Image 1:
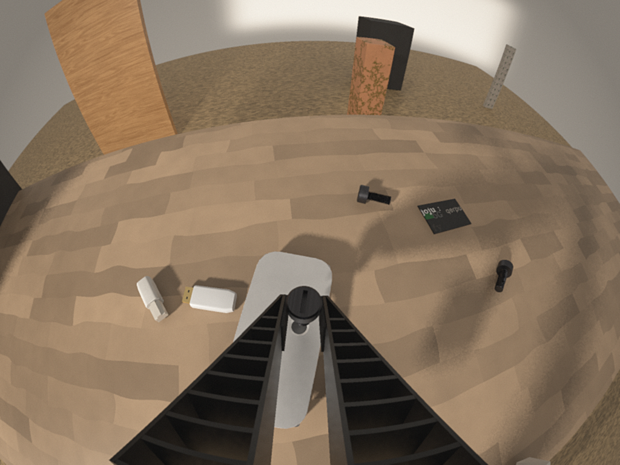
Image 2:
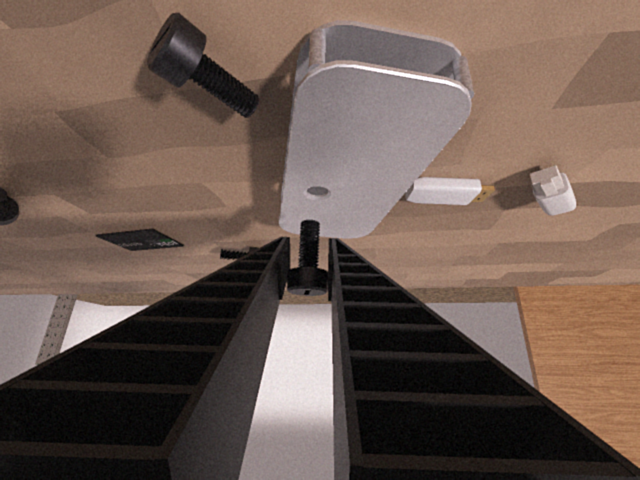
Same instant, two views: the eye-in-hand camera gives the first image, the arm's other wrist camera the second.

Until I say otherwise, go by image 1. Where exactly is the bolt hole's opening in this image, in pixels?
(299, 326)
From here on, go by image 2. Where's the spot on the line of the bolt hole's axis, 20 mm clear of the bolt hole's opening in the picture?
(316, 229)
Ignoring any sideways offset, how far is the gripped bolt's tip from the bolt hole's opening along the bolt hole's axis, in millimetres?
15.9 mm
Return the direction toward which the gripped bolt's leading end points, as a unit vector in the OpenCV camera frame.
[0.03, -0.94, 0.34]
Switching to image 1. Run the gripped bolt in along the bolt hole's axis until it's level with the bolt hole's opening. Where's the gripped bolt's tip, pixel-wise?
(303, 324)
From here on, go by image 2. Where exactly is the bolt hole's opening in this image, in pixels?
(317, 193)
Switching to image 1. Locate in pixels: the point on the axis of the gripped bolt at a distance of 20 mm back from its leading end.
(303, 309)
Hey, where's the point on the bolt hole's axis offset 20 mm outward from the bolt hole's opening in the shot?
(298, 319)
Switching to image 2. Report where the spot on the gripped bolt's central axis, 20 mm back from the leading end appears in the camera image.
(308, 262)
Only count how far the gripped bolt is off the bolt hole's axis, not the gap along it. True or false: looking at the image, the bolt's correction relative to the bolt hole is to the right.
True
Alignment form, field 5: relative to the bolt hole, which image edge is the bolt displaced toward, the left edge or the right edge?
Left edge
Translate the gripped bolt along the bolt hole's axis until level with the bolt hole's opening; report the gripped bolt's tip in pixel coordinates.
(311, 194)
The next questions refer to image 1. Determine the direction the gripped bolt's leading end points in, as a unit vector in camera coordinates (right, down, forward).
[-0.03, 0.58, 0.81]
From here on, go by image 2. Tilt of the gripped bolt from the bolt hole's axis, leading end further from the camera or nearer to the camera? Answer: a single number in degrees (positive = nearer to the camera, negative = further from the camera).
1
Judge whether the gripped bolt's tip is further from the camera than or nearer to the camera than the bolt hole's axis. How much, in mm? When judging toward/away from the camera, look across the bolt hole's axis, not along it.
Further, 1.5 mm
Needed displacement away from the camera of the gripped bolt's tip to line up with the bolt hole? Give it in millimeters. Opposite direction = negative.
-1.5
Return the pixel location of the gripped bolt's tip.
(310, 223)
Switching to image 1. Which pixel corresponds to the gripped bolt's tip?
(303, 319)
